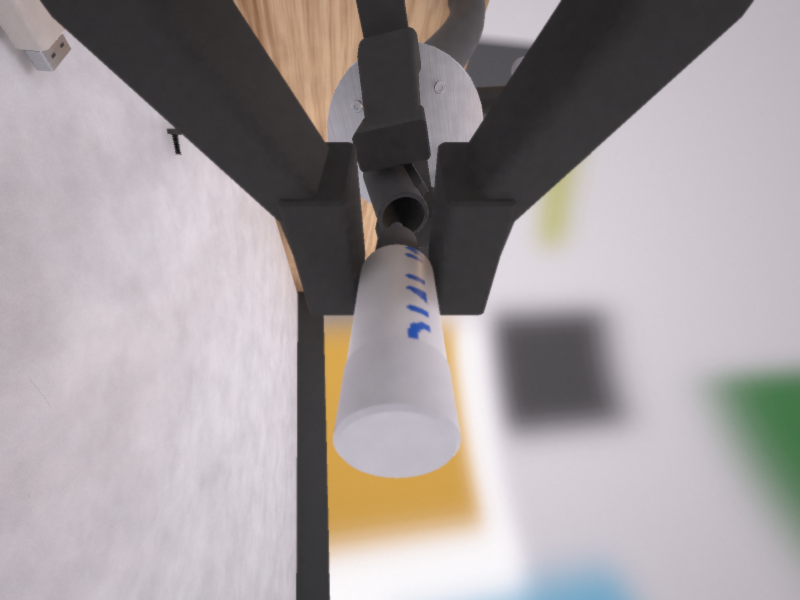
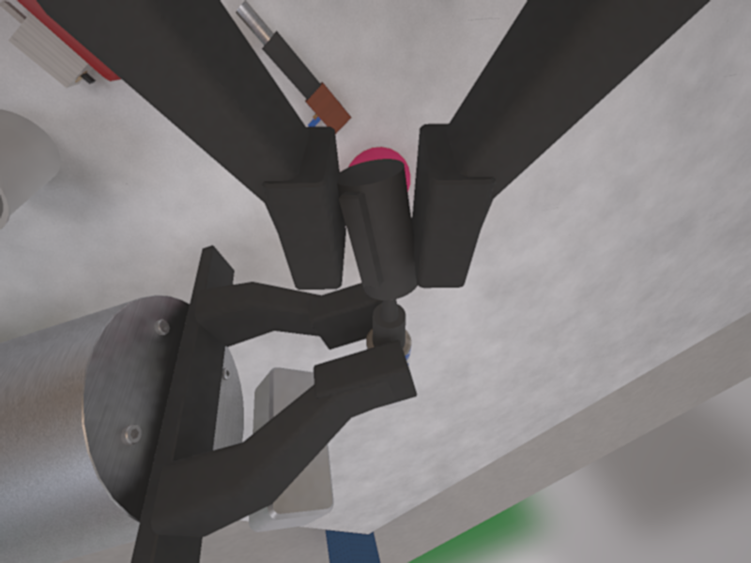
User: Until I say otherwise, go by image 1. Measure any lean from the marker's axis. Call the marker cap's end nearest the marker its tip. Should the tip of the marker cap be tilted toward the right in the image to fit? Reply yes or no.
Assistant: no
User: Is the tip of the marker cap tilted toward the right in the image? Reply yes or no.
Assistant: yes
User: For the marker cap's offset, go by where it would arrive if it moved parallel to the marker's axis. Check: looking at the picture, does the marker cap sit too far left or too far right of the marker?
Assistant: Too far right
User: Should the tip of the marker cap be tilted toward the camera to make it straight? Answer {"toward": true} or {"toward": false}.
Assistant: {"toward": true}
